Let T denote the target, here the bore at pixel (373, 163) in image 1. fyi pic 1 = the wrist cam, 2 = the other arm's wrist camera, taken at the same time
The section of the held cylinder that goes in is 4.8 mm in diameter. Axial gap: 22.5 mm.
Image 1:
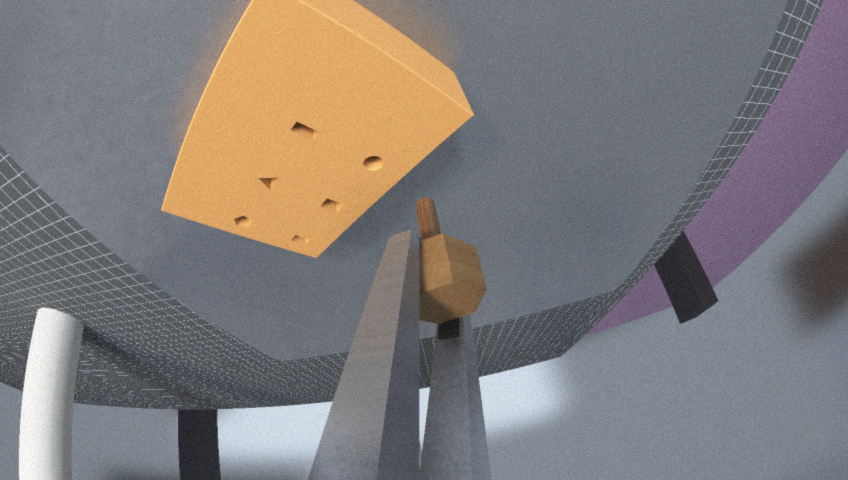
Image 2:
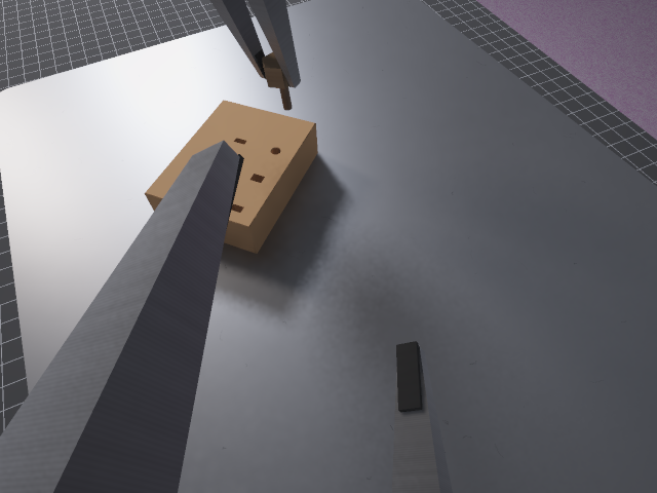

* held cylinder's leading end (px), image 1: [425, 204]
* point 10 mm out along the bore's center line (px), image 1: [376, 188]
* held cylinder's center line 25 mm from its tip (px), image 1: [441, 291]
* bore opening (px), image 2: [275, 150]
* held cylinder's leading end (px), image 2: [287, 107]
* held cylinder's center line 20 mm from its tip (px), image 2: [281, 74]
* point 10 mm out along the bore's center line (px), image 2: [273, 137]
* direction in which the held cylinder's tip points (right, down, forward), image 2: [0.10, 0.62, 0.78]
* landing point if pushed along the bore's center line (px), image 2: [292, 139]
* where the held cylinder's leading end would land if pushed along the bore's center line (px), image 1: [411, 144]
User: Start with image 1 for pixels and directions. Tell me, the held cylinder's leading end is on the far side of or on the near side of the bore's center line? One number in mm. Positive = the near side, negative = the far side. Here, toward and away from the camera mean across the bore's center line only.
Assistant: 4.8
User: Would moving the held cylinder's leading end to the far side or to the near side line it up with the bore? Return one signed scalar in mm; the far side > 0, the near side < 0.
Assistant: 4.8
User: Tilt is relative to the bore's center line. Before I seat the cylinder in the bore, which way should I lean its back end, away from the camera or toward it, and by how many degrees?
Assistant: Away from the camera, by 5 degrees.
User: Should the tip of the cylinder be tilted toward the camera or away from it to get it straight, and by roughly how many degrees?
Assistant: Toward the camera, 5°
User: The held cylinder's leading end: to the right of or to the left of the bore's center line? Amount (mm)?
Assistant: right, 11.9 mm
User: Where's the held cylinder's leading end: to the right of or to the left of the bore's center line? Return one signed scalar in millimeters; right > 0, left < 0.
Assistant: 11.9
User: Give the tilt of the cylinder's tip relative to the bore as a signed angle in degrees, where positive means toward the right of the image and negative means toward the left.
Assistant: +2°
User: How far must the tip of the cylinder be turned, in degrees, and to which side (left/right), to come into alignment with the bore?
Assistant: 2 degrees, left
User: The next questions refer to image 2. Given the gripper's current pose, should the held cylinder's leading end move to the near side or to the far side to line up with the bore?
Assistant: near side
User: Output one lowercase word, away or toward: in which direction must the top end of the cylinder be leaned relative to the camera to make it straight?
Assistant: toward
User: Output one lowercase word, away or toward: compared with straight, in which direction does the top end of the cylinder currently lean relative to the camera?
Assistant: away
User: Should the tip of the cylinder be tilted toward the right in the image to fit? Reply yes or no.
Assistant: no
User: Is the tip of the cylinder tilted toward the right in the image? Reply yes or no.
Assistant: yes
